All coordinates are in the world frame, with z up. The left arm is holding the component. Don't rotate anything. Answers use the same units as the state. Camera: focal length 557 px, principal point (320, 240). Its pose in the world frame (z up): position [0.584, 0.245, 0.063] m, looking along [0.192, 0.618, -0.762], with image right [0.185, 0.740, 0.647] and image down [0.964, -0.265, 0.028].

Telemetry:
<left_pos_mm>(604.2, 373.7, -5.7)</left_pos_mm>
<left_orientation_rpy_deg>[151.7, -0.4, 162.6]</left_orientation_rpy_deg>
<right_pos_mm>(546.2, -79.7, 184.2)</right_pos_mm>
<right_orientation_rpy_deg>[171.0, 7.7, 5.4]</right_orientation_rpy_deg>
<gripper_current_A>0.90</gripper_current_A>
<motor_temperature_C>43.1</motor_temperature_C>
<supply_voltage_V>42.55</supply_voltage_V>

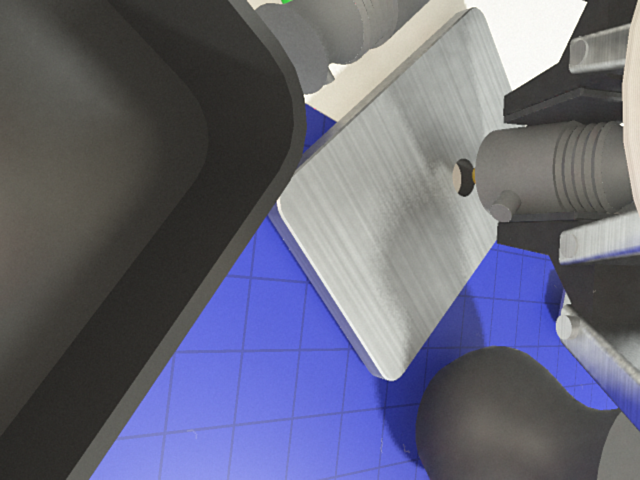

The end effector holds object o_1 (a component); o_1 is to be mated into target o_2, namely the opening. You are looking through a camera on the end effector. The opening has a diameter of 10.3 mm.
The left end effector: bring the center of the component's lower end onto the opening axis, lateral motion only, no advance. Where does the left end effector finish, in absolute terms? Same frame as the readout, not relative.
(604.3, 371.9, -5.7)
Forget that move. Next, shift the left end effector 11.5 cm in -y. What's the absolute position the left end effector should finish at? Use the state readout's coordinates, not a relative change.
(604.2, 258.7, -5.7)
